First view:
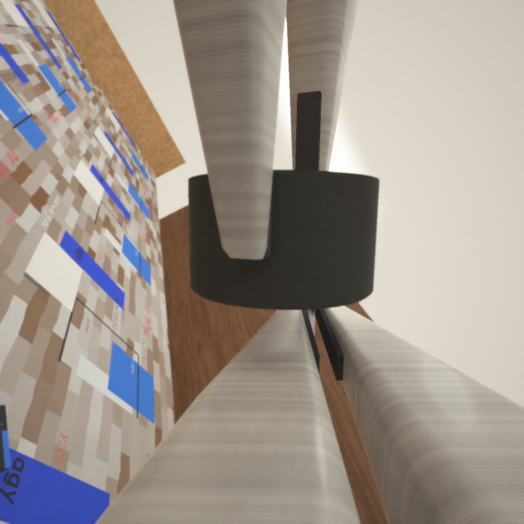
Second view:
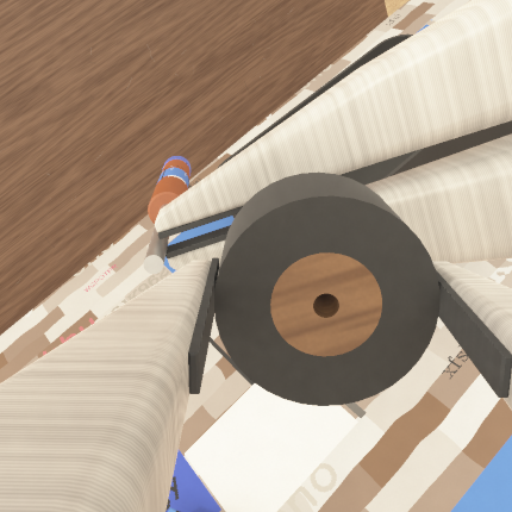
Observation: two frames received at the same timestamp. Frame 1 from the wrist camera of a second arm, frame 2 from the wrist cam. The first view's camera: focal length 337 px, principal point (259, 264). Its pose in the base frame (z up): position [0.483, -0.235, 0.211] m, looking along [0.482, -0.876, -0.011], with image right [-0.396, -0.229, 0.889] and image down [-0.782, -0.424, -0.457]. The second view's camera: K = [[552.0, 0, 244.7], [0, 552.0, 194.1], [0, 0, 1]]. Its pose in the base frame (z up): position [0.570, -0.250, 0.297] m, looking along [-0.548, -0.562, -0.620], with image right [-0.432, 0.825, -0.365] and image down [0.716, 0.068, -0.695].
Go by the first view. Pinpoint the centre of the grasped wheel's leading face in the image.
(280, 287)

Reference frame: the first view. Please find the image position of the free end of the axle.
(309, 261)

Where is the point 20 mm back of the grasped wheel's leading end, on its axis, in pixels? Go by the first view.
(281, 190)

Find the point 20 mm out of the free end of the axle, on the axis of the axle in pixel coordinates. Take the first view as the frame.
(310, 194)

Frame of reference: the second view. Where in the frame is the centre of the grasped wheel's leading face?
(314, 261)

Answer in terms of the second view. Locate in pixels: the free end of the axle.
(153, 264)

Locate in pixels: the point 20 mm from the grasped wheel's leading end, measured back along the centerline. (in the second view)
(325, 301)

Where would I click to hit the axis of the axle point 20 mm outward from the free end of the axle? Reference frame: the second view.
(143, 303)

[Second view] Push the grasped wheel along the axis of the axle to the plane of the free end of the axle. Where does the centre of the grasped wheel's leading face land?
(312, 258)

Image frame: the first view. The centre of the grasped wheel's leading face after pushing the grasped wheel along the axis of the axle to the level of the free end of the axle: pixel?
(280, 296)

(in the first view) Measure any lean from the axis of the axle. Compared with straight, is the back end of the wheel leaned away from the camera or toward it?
Away from the camera

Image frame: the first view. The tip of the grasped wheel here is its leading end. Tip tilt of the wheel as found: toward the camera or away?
As found, the tip is tilted 6.2° toward the camera.

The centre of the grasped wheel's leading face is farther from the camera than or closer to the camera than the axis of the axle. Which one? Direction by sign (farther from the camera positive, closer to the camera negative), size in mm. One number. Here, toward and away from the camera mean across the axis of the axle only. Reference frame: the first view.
-31.9

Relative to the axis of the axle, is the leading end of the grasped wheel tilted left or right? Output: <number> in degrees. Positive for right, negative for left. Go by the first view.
-0.8
